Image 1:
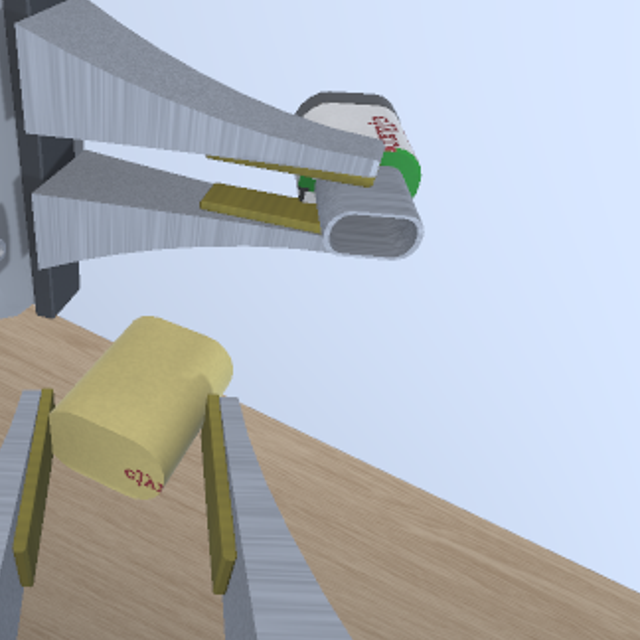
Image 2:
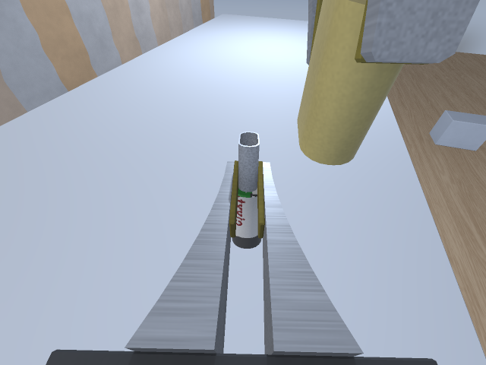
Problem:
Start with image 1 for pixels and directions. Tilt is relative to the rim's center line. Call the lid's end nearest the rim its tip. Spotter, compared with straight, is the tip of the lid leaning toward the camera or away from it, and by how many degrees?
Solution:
Away from the camera, 5°
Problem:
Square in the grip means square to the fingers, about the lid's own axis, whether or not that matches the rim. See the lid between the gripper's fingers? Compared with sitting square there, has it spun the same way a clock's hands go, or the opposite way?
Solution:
It has spun the same way as a clock's hands, by 4°.
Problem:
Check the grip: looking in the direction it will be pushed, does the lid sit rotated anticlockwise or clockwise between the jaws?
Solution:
It sits rotated clockwise between the jaws.
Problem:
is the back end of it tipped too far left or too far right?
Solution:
left
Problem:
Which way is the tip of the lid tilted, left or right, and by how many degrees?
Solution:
Right, 19 degrees
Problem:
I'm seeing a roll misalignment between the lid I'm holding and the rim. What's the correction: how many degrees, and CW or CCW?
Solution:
4° CCW
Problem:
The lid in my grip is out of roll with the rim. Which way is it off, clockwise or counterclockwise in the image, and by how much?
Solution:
Clockwise, by 4°.
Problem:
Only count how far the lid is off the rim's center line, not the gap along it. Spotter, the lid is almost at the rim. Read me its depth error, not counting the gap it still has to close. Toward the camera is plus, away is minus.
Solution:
-12.0 mm
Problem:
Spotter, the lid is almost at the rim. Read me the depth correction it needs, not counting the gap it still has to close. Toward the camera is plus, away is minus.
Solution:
+12.0 mm
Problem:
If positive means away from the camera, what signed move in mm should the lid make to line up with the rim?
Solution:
-12.0 mm
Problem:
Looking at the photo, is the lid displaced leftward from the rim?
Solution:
Yes
